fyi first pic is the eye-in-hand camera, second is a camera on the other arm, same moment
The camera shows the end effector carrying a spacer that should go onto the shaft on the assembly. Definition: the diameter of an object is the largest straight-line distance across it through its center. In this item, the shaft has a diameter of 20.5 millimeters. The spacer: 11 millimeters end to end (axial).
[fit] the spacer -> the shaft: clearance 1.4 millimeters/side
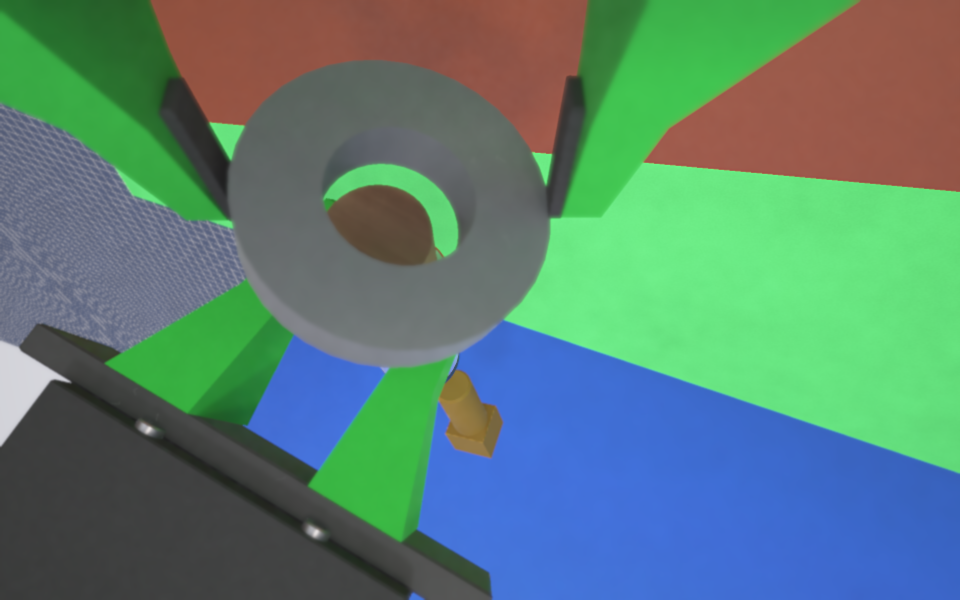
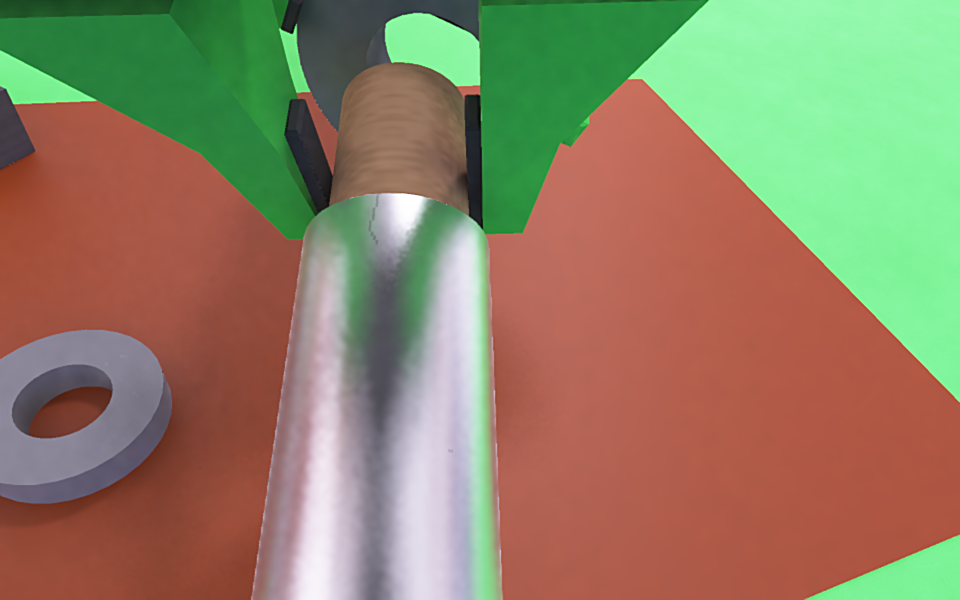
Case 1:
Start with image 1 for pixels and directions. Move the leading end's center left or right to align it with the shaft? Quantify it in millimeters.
left, 3.0 mm
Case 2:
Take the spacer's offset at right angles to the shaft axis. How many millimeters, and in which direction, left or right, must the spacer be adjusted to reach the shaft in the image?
3.0 mm, left
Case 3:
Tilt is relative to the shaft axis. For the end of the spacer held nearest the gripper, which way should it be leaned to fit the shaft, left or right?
left
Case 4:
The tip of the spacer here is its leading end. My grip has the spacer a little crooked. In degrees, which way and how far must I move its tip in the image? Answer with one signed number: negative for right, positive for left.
-16°
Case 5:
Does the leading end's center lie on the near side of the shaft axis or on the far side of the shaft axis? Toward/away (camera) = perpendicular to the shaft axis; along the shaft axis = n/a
near side
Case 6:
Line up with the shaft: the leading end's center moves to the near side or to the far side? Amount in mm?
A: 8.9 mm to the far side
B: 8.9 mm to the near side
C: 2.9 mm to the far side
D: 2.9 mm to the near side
C
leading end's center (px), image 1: [390, 225]
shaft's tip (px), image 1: [375, 235]
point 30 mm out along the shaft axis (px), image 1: [341, 142]
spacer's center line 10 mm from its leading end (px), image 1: [400, 196]
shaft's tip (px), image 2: [405, 113]
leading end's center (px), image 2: [431, 81]
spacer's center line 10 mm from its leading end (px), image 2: [445, 51]
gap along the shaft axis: 7.9 mm
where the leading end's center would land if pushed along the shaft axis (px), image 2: [430, 114]
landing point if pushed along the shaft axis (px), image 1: [396, 244]
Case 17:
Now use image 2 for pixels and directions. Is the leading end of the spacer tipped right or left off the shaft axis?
left
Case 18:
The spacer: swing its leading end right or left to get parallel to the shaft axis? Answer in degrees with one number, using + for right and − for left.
14
